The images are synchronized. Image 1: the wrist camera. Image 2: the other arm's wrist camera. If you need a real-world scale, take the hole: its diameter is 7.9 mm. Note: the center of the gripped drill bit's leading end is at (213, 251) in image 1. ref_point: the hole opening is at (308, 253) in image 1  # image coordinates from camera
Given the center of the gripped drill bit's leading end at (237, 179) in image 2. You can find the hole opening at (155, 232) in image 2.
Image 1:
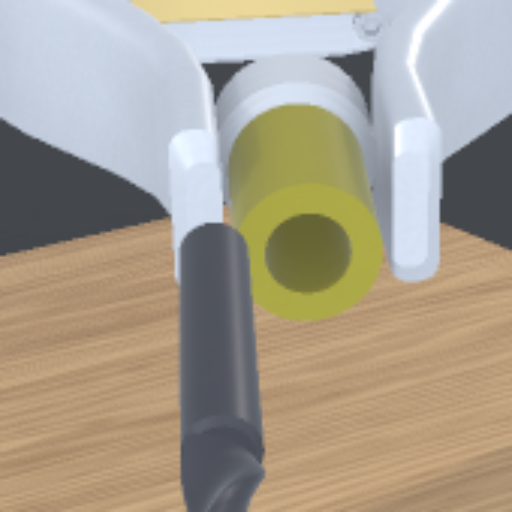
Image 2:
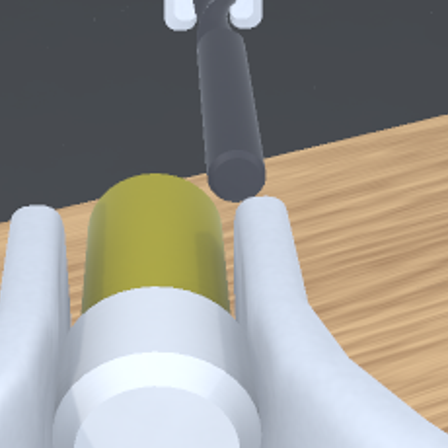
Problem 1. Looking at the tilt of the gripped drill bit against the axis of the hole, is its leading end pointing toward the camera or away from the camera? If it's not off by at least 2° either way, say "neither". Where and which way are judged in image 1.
neither
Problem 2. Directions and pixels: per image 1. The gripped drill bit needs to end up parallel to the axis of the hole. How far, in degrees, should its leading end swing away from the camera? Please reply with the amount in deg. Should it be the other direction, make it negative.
0
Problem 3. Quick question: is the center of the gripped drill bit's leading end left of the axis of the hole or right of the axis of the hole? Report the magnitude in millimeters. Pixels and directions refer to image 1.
left, 8.4 mm
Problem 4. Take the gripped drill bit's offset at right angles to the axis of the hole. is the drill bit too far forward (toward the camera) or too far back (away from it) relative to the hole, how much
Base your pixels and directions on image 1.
too far forward, 3.5 mm
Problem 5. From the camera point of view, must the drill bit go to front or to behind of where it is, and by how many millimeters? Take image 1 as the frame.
To behind, 3.5 mm
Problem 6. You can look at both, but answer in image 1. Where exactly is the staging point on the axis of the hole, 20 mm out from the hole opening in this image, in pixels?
(323, 352)
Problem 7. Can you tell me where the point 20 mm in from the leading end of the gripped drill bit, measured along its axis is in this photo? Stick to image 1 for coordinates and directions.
(218, 356)
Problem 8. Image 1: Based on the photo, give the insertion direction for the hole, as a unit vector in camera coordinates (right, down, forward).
[-0.02, -0.51, 0.86]
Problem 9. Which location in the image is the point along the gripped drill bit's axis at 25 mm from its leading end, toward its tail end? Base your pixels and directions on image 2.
(225, 82)
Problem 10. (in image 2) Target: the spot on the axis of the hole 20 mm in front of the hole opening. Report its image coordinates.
(154, 143)
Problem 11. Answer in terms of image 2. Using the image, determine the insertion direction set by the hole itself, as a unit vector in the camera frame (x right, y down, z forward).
[0.00, 0.46, -0.89]
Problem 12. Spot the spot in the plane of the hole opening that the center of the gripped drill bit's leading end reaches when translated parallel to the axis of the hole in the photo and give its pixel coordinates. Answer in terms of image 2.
(240, 204)
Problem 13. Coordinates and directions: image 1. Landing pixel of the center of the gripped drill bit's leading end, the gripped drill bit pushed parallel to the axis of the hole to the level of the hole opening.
(212, 227)
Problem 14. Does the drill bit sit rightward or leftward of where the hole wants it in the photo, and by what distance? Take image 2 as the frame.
Rightward, 8.7 mm
